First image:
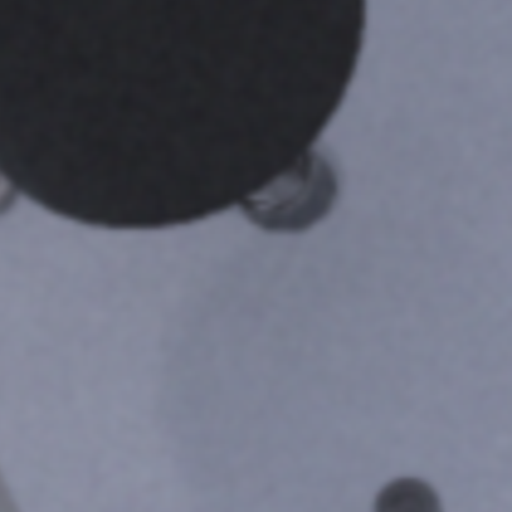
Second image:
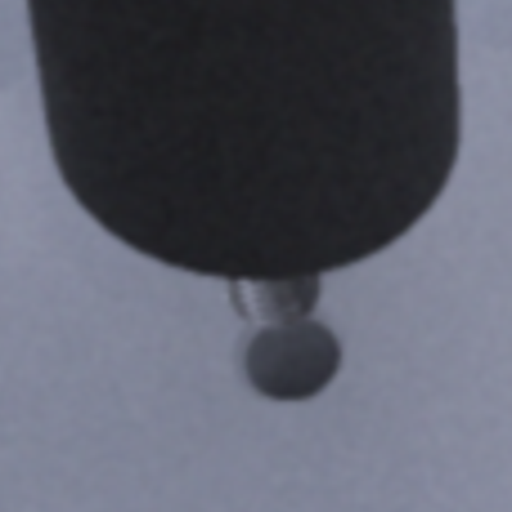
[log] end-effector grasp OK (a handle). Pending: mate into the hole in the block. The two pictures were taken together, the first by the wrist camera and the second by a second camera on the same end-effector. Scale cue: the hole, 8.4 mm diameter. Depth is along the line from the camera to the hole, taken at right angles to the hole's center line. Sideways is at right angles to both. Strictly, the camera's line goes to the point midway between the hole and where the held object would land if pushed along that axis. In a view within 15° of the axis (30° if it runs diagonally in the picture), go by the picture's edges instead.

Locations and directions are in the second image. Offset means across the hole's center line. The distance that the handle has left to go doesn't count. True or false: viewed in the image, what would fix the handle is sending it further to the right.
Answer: False
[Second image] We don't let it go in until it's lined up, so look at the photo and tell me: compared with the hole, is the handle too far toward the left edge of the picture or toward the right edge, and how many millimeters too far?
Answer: Toward the right edge, 1.2 mm
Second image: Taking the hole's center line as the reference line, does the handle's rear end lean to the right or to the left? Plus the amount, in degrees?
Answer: Right, 12.1°
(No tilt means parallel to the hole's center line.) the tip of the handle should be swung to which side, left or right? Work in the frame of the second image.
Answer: right
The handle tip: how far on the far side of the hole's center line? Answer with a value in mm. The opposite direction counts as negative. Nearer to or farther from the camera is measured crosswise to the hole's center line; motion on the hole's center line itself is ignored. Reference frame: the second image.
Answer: 2.5
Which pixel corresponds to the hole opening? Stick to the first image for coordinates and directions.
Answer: (284, 182)
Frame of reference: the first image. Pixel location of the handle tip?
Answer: (272, 173)
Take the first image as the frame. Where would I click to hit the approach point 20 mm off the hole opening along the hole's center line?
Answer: (243, 42)
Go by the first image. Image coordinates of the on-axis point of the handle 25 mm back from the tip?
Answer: (154, 23)
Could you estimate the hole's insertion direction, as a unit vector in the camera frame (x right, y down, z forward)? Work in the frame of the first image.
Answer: [0.00, 0.34, 0.94]
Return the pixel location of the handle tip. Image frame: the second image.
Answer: (274, 292)
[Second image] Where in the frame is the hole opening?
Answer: (290, 353)
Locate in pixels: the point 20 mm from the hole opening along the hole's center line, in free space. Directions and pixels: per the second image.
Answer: (230, 239)
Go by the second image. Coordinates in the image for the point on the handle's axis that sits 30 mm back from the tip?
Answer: (252, 65)
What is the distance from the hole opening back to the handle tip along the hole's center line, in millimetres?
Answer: 6.0 mm
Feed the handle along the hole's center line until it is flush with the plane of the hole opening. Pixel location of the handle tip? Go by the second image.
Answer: (290, 325)
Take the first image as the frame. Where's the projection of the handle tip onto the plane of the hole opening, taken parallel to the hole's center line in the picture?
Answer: (284, 212)
